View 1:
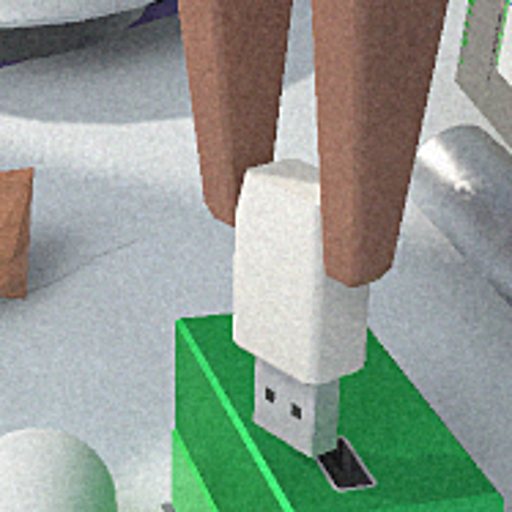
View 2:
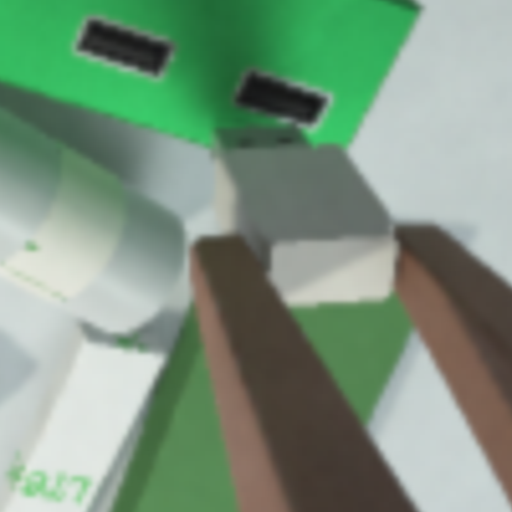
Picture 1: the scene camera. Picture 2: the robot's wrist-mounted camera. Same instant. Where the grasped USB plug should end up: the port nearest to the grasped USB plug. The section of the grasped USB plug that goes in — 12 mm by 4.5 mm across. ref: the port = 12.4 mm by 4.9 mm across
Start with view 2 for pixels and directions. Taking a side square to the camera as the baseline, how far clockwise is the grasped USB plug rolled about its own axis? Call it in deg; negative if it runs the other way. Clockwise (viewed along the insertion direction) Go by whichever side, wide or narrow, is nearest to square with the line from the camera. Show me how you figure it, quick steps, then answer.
Across its tip, its midline runs from [210, 142] to [297, 137]
Square to the camera, that would run from [215, 162] to [293, 118]
So it's rolled about 30° clockwise
So: 30
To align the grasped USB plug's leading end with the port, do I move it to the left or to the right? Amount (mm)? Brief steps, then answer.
Tip at [254, 140], port at [282, 99]
Gap along the axis ≈ 3.6 mm
Pushed straight in, it lands at [248, 129]
Its miss has a component of 30.5 px to the left
Scale that way ≈ 7.11 px/mm
Offset = 30.5 / 7.11 = 4.3 mm
So: right, 4.3 mm
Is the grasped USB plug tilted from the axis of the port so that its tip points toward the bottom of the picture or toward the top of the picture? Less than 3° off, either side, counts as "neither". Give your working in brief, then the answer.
Tip at [254, 140]
30 mm back along its center line: [316, 246]
If it were straight, that would be at [316, 246]
The difference has a component of 0.0 px toward the bottom of the picture
At about 7.48 px/mm, that's 0.0 / 7.48 = 0.0 mm
Its tail end leans asin(0.0 / 30) = 0° that way
So: neither
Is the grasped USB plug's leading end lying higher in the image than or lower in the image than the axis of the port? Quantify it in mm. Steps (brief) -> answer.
Tip at [254, 140], port at [282, 99]
Gap along the axis ≈ 3.6 mm
Pushed straight in, it lands at [248, 129]
Its miss has a component of 30.2 px toward the bottom of the picture
Scale that way ≈ 6.62 px/mm
Offset = 30.2 / 6.62 = 4.6 mm
So: lower, 4.6 mm
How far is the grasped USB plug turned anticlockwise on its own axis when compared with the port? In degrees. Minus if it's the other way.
23
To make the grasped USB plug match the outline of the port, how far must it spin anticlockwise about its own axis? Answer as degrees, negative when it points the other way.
-23
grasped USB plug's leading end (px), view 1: [294, 435]
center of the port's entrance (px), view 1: [340, 463]
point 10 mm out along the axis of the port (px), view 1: [344, 397]
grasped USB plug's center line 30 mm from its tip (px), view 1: [303, 226]
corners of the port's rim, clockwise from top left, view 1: [308, 442], [342, 438], [373, 484], [338, 489]
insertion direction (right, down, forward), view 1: [-0.03, 0.88, 0.48]
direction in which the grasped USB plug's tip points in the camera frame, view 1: [-0.03, 0.88, 0.48]
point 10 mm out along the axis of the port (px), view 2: [302, 128]
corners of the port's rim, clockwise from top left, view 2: [249, 70], [330, 97], [314, 127], [234, 101]
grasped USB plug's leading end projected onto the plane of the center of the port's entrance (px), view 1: [293, 459]
